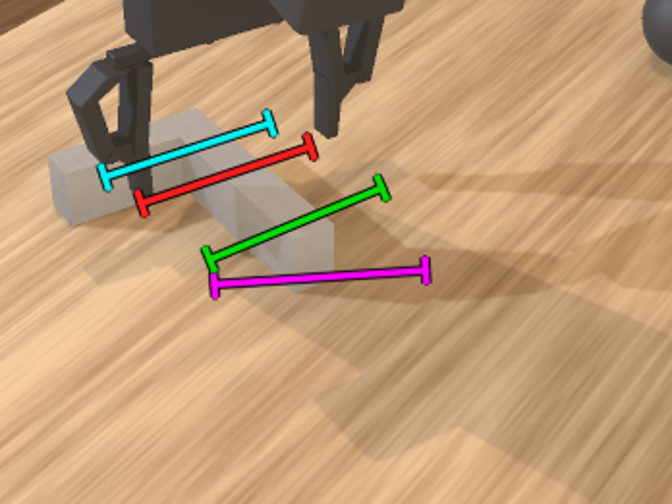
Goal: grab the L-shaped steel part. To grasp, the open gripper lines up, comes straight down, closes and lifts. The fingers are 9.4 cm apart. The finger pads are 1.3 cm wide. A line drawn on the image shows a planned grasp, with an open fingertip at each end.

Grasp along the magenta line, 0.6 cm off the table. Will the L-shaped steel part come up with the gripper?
No.
